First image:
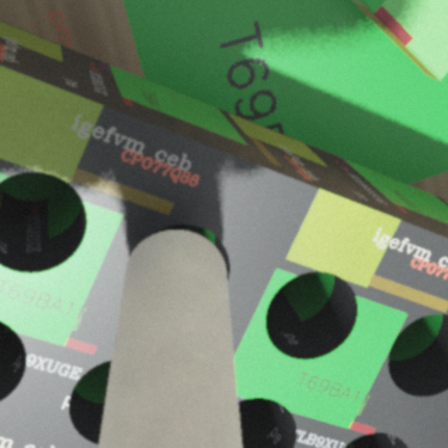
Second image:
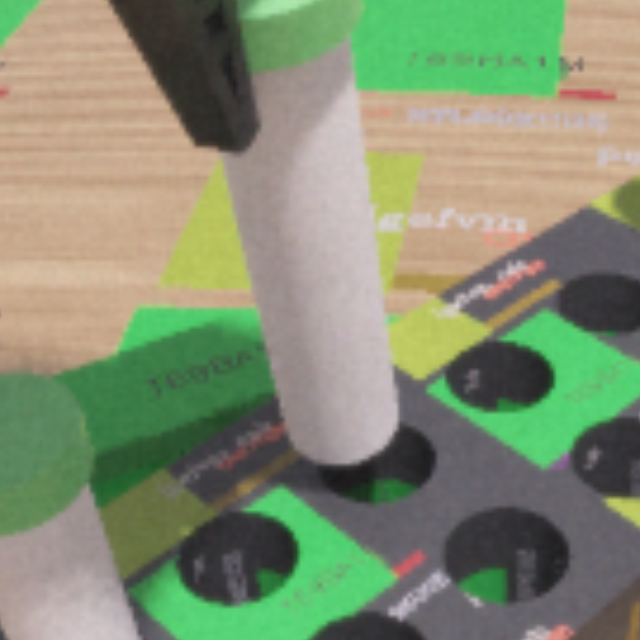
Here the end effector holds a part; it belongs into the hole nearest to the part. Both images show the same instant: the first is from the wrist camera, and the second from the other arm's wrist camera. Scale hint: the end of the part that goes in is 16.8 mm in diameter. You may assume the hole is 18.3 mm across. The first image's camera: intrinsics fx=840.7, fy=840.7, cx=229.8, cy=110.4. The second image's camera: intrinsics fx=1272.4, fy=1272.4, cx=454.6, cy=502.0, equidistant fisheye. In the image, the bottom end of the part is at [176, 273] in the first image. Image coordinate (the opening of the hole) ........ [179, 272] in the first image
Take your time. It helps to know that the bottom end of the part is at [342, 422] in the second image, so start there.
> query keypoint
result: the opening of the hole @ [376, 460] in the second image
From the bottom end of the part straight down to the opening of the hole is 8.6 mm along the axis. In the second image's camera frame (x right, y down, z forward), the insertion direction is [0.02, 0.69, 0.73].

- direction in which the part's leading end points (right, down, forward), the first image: [-0.05, -0.30, 0.95]
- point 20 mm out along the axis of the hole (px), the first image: [200, 328]
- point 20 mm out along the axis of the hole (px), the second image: [367, 361]
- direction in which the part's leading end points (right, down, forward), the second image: [0.04, 0.55, 0.83]
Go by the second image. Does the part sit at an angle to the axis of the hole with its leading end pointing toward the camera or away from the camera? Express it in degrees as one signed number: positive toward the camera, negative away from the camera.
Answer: -10
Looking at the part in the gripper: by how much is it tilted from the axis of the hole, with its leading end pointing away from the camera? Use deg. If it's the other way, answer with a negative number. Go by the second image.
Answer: 10
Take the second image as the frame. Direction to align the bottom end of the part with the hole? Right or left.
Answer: right
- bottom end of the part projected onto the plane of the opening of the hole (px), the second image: [347, 463]
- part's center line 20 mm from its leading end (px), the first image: [173, 340]
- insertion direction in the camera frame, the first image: [-0.22, -0.25, 0.94]
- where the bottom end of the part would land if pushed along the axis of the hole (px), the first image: [168, 252]
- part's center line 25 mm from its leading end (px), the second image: [321, 310]
